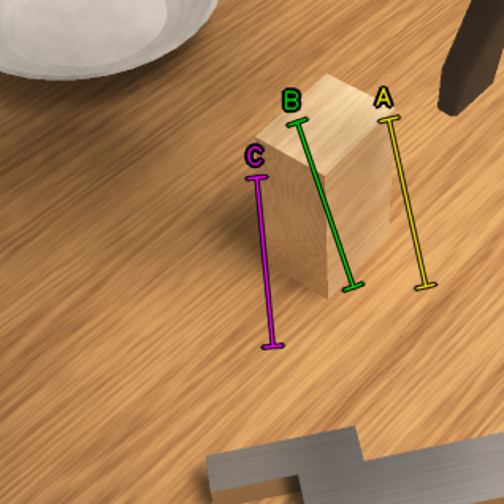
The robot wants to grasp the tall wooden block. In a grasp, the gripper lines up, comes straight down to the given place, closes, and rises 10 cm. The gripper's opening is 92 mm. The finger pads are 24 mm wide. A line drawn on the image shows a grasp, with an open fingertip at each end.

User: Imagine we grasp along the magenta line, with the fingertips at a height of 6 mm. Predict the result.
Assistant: It slips out as the fingers close.
